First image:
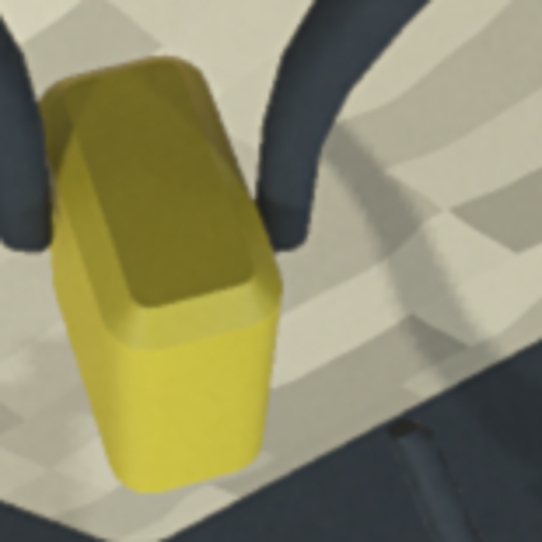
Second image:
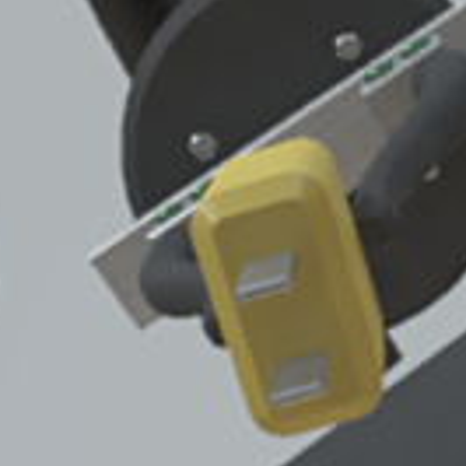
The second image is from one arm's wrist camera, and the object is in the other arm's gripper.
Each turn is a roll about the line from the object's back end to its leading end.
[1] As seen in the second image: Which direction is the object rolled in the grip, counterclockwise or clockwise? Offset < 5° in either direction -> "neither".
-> Clockwise
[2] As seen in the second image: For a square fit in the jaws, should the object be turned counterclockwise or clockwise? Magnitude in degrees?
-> 17° counterclockwise
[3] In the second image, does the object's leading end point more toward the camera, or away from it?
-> Toward
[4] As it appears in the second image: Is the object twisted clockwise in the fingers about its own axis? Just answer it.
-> Yes
